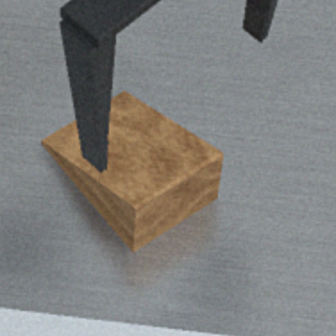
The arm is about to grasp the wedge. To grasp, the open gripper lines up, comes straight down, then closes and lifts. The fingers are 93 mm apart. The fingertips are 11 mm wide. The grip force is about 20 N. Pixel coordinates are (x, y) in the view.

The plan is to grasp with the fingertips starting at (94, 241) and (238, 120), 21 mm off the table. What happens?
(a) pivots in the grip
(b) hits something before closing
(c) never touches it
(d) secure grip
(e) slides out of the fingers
d
